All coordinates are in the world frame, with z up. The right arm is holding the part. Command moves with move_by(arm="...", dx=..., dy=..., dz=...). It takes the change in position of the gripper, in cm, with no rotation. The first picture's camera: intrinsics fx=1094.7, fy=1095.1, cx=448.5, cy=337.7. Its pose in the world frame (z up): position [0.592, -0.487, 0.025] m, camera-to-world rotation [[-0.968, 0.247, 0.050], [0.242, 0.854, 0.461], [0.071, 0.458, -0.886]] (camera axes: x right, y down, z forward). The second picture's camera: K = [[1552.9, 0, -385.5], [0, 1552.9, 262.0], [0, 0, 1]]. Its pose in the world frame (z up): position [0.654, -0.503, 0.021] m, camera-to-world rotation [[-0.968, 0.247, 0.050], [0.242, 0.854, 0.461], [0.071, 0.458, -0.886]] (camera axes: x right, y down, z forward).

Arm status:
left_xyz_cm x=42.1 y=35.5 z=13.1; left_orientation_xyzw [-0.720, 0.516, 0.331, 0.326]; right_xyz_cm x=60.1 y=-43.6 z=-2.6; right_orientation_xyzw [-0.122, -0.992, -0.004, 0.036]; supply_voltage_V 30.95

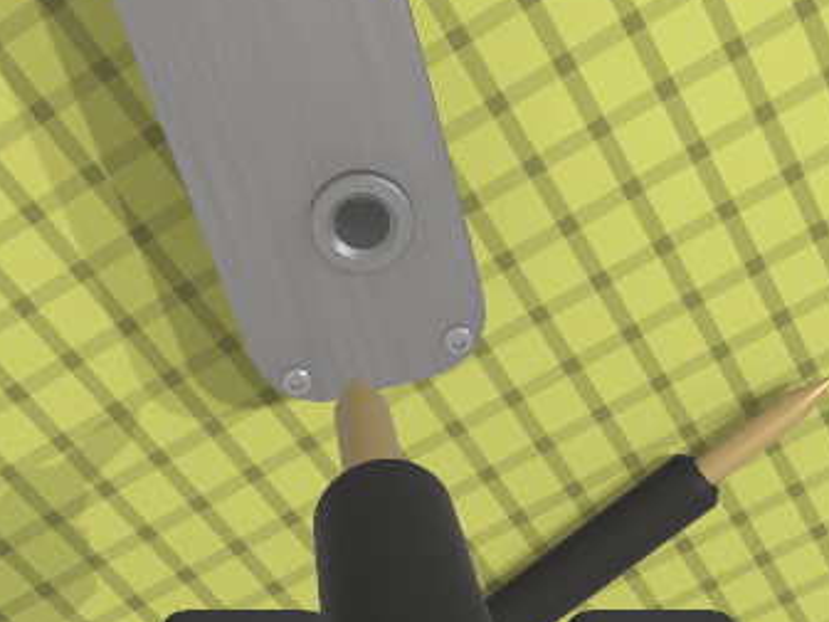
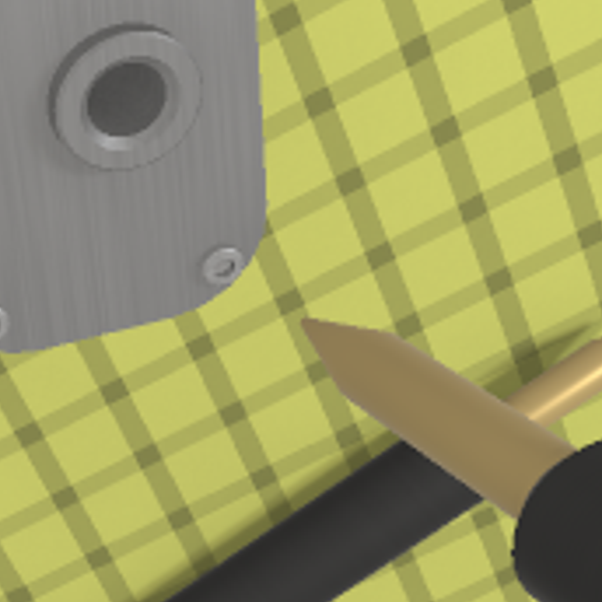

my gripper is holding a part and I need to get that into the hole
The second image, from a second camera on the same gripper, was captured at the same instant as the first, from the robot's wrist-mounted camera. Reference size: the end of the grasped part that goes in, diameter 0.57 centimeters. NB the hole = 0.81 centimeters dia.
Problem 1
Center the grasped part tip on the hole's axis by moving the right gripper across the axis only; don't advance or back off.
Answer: move_by(arm="right", dx=-0.1, dy=-0.2, dz=0.0)

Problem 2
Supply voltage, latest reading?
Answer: 30.95 V

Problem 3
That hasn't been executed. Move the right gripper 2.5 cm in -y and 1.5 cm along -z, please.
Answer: move_by(arm="right", dx=0.0, dy=-2.5, dz=-1.5)
